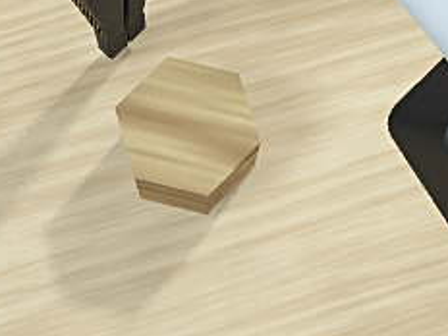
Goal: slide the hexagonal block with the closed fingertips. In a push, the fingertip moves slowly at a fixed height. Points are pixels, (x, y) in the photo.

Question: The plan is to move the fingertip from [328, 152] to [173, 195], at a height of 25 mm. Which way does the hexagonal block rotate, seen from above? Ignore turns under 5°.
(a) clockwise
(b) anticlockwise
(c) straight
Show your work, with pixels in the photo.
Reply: In the photo, it goes mostly left.
The center of mass is at [187, 138]. Projected to the push's height, it's at [187, 131].
The push's line passes below the center of mass.
Pushing left, below the center of mass, turns it clockwise.
Answer: a
